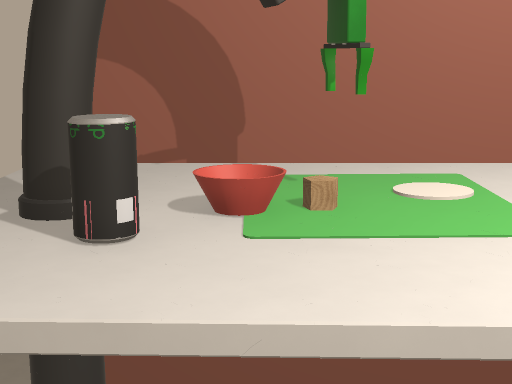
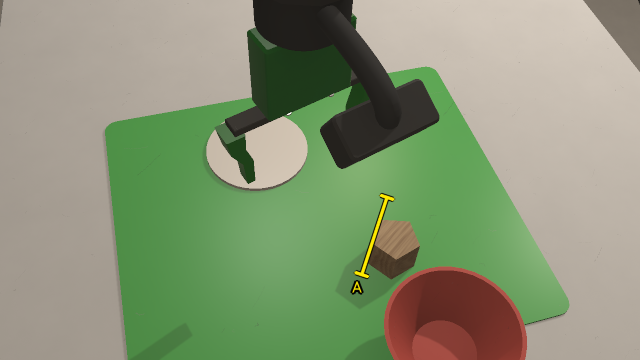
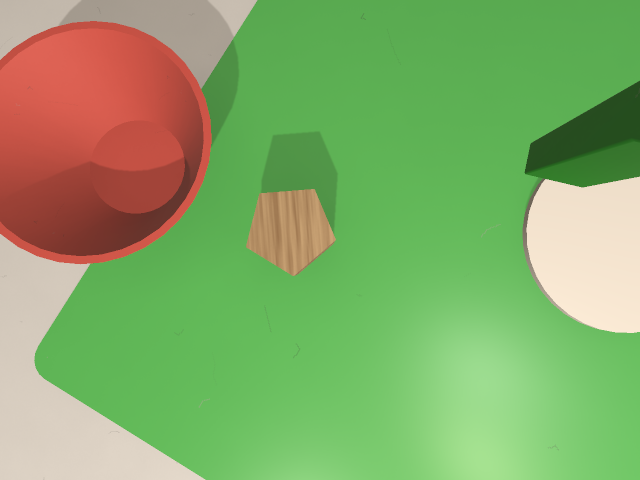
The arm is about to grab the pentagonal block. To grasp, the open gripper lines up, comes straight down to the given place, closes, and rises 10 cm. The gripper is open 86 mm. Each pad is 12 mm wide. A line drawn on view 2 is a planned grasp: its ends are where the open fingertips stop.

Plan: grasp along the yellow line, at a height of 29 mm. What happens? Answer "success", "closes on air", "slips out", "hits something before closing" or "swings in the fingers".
success

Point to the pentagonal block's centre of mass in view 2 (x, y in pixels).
(393, 248)
